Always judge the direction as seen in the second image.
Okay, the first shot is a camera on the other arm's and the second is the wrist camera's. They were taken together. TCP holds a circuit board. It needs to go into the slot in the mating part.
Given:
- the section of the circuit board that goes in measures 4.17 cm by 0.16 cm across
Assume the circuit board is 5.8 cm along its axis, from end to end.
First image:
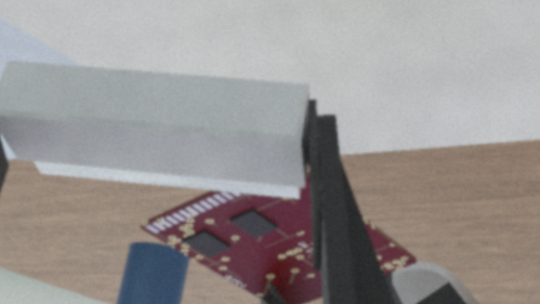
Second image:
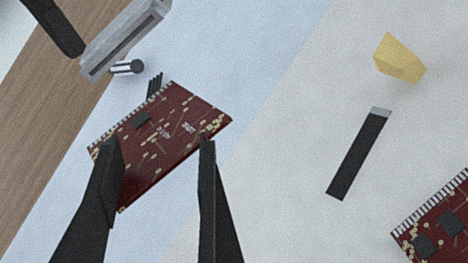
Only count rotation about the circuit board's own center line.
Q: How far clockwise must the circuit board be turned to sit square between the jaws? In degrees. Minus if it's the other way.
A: 32
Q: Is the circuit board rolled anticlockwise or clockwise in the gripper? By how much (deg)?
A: 32 deg anticlockwise
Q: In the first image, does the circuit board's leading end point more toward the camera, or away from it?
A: toward
